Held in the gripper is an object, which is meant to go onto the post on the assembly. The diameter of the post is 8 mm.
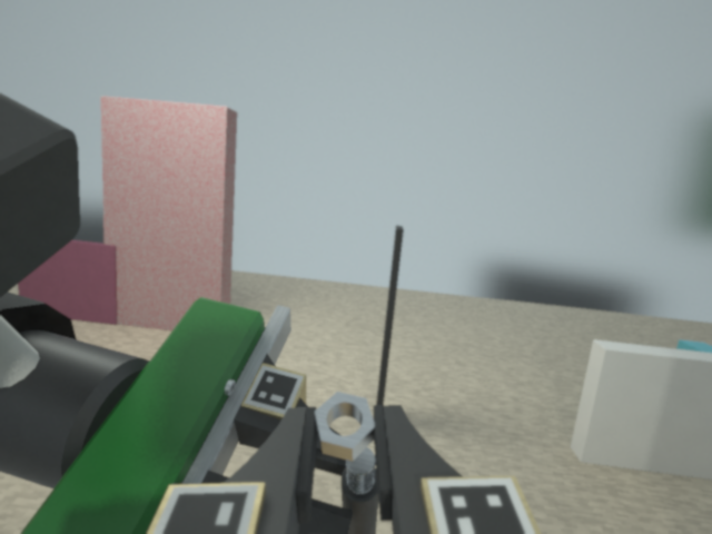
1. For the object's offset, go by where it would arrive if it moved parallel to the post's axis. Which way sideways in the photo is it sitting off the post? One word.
left

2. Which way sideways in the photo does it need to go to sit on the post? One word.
right

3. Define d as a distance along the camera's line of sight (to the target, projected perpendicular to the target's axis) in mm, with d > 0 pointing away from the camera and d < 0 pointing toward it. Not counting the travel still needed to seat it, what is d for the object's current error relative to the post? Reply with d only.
1.0

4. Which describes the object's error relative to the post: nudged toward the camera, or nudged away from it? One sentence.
It's nudged away from the camera.

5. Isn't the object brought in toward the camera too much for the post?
No
